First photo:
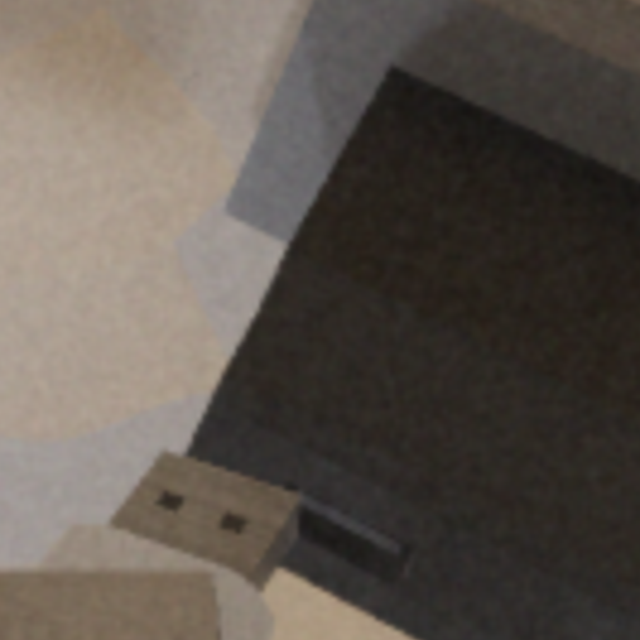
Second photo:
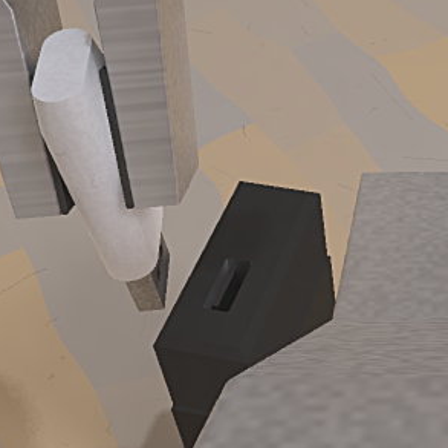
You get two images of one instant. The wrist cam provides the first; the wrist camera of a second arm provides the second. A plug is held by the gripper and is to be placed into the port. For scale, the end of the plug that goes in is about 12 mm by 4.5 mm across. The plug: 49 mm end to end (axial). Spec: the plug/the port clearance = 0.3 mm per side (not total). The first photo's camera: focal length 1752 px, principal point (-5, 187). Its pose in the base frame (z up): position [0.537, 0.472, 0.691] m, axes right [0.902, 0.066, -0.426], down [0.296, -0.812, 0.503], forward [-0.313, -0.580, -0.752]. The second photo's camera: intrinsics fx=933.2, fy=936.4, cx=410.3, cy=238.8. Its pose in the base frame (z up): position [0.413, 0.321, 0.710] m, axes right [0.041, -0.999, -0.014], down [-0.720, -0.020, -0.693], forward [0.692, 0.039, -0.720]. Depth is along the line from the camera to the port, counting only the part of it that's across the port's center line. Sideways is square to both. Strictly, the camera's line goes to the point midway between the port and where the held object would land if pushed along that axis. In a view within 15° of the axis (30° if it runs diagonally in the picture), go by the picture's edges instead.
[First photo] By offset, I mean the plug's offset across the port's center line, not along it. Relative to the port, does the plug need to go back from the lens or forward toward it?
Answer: Back from the lens, 8.4 mm.
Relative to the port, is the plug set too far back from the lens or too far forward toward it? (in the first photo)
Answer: Too far forward toward the lens, 8.4 mm.
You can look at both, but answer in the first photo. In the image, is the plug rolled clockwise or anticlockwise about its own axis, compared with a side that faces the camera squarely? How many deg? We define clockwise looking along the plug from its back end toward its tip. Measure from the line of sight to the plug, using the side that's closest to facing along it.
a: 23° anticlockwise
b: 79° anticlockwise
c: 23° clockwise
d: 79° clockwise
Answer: a
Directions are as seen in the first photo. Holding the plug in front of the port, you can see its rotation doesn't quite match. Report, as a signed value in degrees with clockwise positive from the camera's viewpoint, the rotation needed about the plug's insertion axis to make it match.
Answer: +18 degrees
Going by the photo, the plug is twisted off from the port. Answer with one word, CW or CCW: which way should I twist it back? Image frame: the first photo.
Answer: CW
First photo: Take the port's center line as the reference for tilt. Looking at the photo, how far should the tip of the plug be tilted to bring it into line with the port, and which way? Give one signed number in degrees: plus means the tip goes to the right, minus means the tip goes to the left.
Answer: -5°
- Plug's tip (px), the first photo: (230, 491)
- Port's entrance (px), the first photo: (341, 534)
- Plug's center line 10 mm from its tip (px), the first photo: (177, 568)
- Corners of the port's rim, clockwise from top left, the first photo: (285, 480), (420, 551), (397, 588), (265, 518)
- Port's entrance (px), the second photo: (227, 284)
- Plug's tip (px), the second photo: (154, 282)
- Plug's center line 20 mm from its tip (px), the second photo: (122, 206)
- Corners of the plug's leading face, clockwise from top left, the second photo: (145, 256), (170, 254), (165, 310), (138, 312)
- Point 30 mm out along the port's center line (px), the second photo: (199, 163)
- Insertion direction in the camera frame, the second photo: [0.01, 0.69, 0.72]
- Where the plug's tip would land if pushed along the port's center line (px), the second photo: (166, 318)
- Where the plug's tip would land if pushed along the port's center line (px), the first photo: (267, 419)
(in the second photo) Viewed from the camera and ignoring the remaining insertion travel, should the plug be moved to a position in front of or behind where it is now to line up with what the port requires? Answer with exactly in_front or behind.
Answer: behind
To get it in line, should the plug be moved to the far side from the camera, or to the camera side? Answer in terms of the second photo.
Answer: To the far side from the camera, 4.0 mm.
